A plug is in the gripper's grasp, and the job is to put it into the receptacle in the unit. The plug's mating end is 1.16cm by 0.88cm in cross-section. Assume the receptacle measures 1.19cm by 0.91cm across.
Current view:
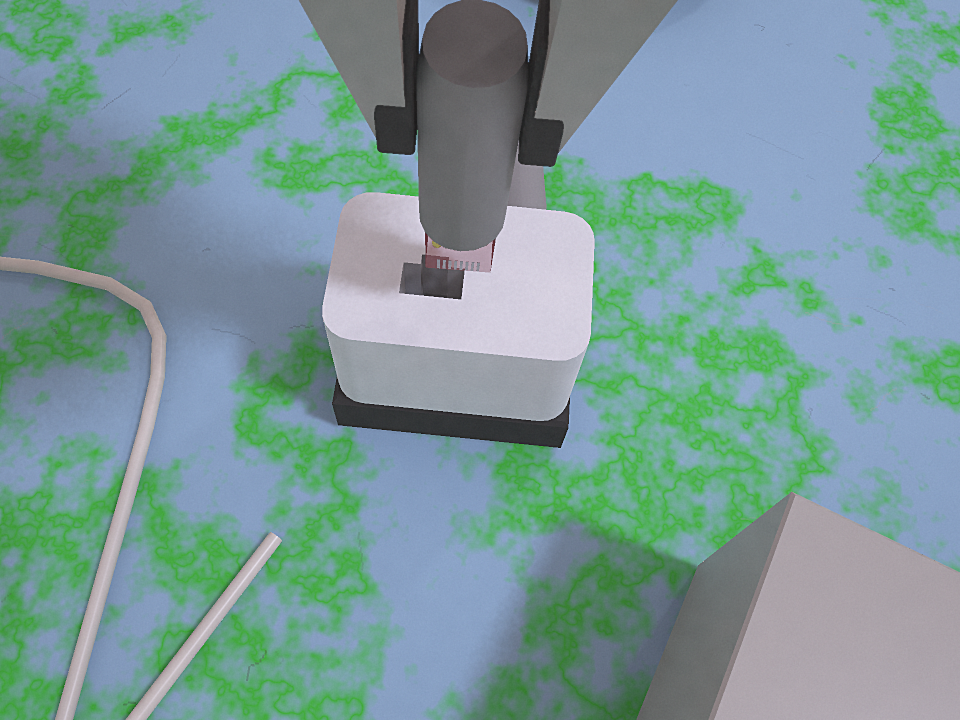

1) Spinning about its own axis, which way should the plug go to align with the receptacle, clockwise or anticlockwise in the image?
It should go clockwise.
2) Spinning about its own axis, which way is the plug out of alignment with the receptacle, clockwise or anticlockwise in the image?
It's out anticlockwise.
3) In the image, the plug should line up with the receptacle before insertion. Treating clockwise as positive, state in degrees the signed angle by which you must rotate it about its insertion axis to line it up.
+2°
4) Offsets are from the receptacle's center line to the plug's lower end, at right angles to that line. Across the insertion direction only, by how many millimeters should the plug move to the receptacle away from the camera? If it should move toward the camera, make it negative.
+1 mm
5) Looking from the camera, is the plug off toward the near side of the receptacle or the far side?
Near side
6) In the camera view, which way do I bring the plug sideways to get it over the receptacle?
To the left
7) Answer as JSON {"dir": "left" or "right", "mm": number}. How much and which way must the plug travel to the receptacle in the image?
{"dir": "left", "mm": 5}
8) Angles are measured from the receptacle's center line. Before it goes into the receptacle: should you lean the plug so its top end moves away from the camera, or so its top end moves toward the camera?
away
